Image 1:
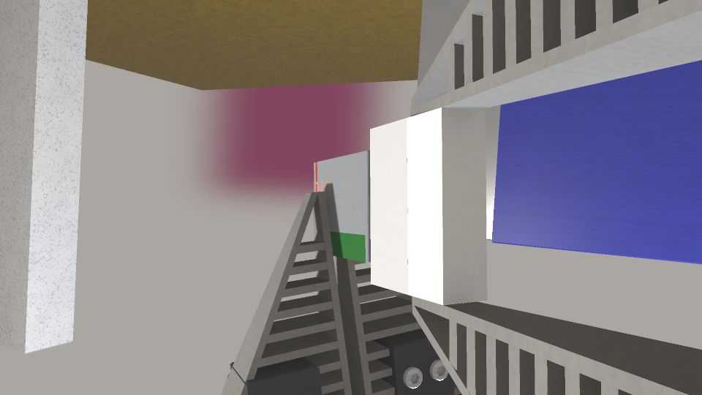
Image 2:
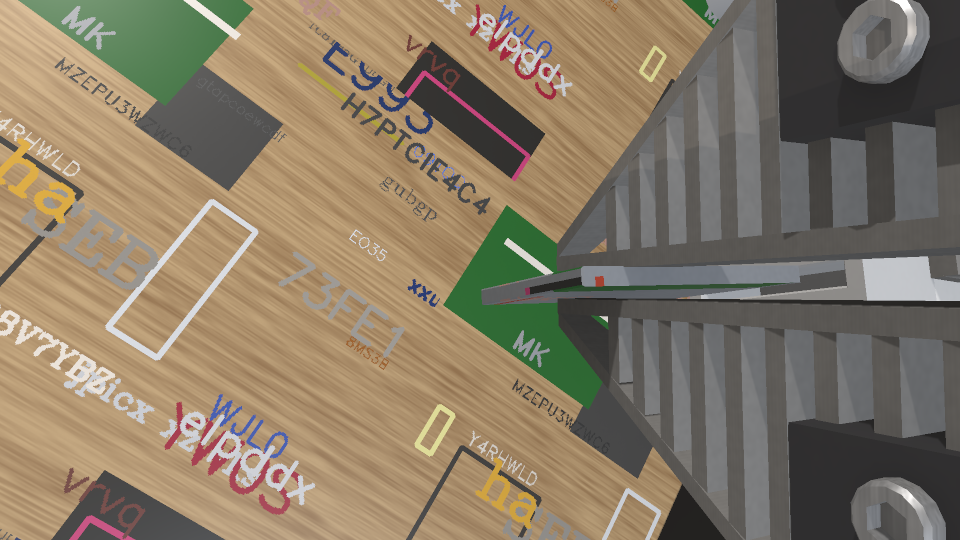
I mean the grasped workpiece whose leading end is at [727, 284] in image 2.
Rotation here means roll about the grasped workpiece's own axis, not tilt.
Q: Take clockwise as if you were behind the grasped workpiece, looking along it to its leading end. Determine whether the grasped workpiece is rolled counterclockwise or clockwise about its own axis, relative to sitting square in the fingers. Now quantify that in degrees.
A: 5° counterclockwise

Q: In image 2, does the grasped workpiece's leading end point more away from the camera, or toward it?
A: Away
